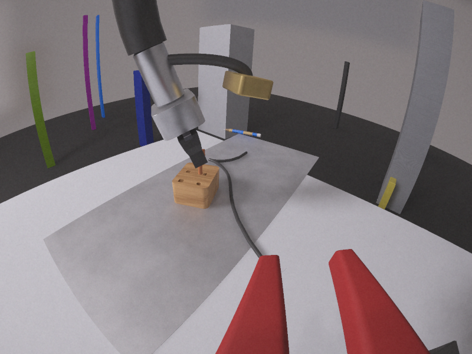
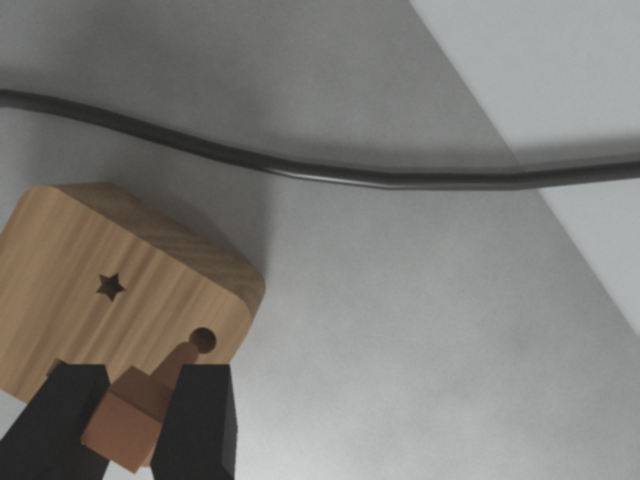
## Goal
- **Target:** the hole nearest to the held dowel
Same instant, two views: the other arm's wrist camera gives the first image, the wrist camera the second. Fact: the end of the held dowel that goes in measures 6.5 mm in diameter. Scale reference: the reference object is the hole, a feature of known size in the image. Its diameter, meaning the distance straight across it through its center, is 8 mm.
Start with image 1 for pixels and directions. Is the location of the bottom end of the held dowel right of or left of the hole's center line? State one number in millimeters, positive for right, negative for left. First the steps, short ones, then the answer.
Tip at (200, 173), hole at (199, 183)
Gap along the axis ≈ 17.4 mm
Pushed straight in, it lands at (200, 183)
Its miss has a component of 1.7 px right
Scale that way ≈ 0.64 px/mm
Offset = 1.7 / 0.64 = 2.7 mm
Answer: 2.7
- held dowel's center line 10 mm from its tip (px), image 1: (200, 167)
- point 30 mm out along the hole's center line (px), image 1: (198, 166)
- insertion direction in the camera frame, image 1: [-0.06, 0.86, 0.51]
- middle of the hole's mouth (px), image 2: (202, 340)
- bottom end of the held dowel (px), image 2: (186, 353)
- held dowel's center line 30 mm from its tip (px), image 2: (139, 410)
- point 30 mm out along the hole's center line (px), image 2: (172, 384)
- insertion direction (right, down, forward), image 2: [0.00, -0.15, 0.99]
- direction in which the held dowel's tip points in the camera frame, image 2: [0.05, -0.15, 0.99]
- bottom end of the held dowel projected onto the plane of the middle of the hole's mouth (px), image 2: (202, 331)
